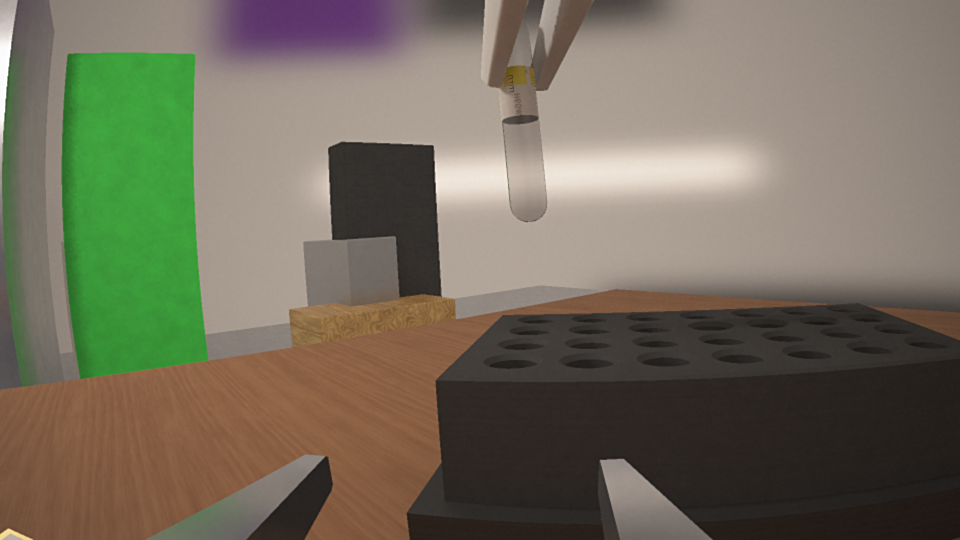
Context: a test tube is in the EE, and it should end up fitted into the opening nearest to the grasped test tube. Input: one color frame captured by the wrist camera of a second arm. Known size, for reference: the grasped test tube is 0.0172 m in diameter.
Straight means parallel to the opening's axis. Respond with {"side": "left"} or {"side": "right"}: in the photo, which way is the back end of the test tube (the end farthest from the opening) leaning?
{"side": "left"}
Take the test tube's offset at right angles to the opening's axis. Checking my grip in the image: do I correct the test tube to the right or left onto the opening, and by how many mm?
Left, 1.2 mm
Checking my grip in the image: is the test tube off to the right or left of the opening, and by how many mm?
Right, 1.2 mm
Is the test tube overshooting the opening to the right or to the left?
right
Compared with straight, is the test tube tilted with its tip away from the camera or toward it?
It's tilted with its tip toward the camera.
